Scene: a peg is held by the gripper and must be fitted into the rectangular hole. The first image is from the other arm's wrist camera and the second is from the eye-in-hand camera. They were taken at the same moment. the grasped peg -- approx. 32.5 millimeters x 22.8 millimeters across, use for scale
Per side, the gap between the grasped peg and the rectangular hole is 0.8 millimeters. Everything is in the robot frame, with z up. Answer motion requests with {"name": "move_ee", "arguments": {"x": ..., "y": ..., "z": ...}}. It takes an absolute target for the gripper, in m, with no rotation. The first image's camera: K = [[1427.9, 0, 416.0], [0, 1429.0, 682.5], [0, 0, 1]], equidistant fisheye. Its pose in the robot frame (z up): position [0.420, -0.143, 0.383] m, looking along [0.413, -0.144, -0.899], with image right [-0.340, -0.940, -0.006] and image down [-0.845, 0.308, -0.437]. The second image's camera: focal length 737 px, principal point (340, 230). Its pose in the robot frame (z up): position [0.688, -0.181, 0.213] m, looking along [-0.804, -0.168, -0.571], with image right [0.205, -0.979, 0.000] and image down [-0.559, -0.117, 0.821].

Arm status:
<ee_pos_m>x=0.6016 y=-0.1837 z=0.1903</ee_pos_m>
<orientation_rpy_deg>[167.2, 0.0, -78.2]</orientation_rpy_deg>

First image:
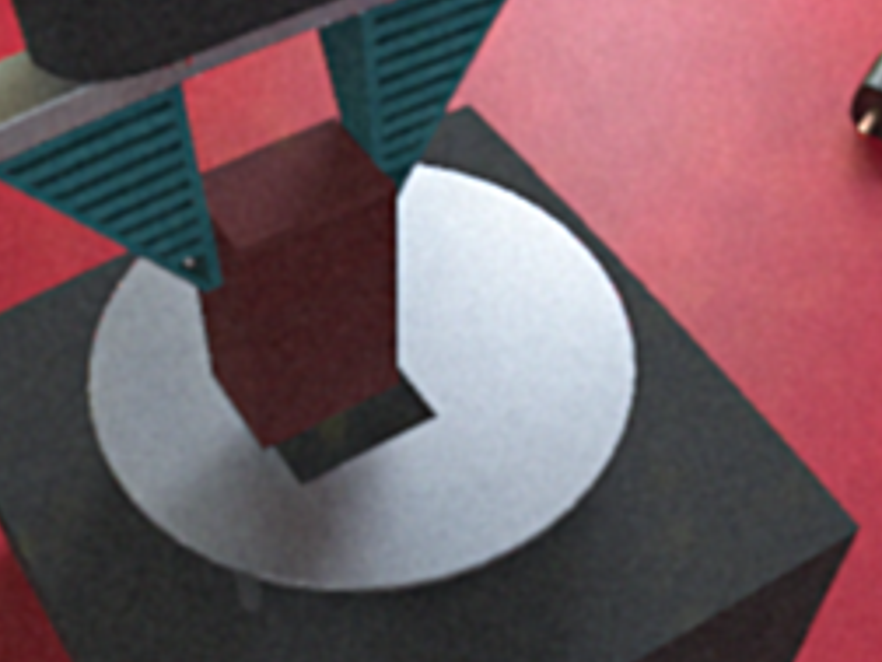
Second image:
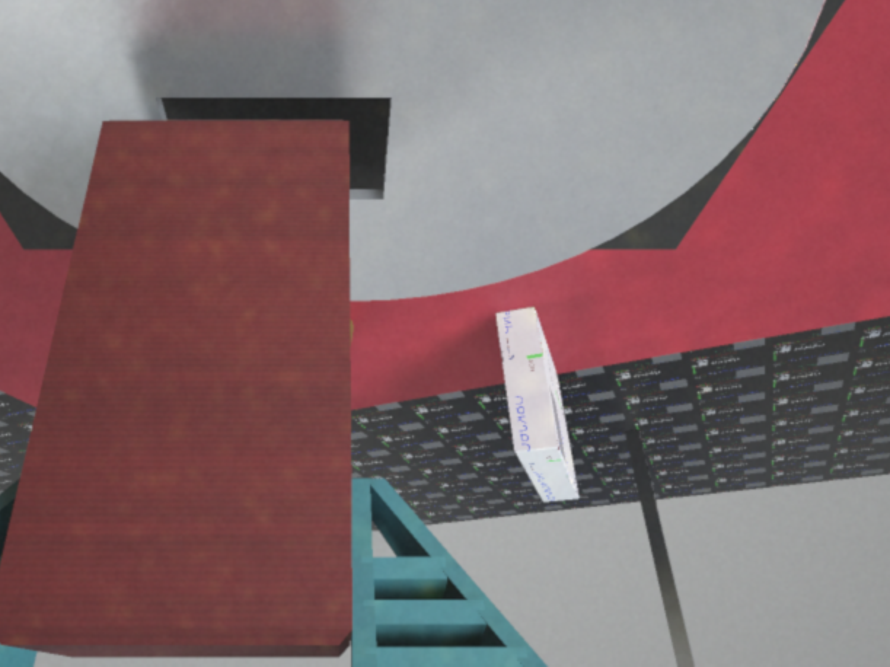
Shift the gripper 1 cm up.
{"name": "move_ee", "arguments": {"x": 0.6016, "y": -0.1837, "z": 0.2003}}
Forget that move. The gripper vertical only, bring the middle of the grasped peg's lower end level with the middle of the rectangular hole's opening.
{"name": "move_ee", "arguments": {"x": 0.6016, "y": -0.1837, "z": 0.1827}}
